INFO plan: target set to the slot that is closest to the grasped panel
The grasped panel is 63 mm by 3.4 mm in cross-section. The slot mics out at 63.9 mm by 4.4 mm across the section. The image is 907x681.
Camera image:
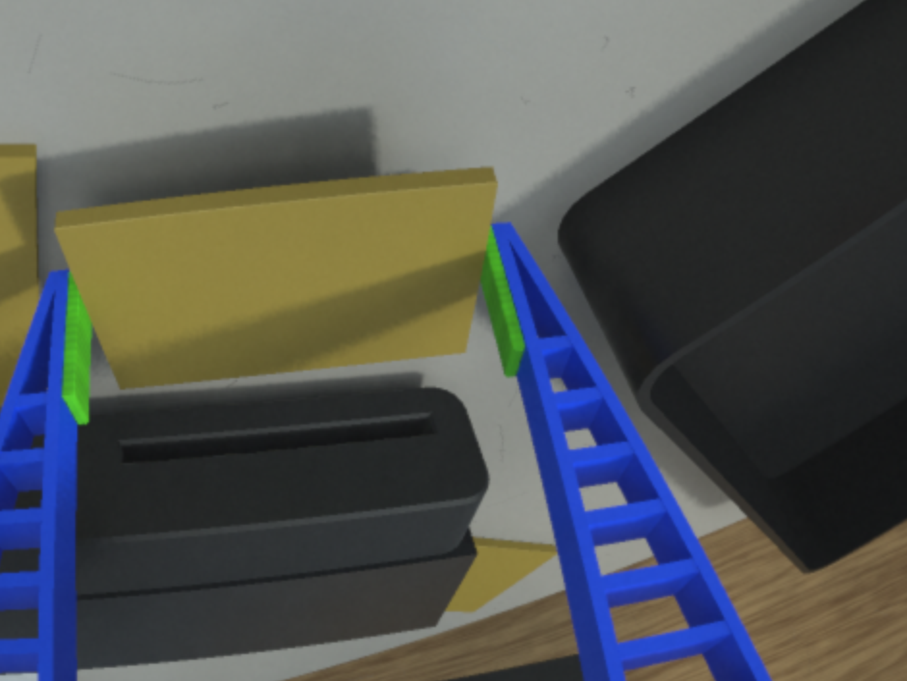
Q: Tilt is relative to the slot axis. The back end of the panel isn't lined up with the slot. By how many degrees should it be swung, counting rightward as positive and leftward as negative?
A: +7°
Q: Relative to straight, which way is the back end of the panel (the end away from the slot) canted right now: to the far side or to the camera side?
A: Camera side
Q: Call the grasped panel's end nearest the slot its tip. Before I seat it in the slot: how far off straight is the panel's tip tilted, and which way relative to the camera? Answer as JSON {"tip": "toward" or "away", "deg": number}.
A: {"tip": "away", "deg": 9}
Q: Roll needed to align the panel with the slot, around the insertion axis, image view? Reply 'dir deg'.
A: ccw 5
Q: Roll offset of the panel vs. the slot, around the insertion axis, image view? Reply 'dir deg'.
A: cw 5
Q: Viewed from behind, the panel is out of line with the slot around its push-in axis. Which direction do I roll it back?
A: Counterclockwise
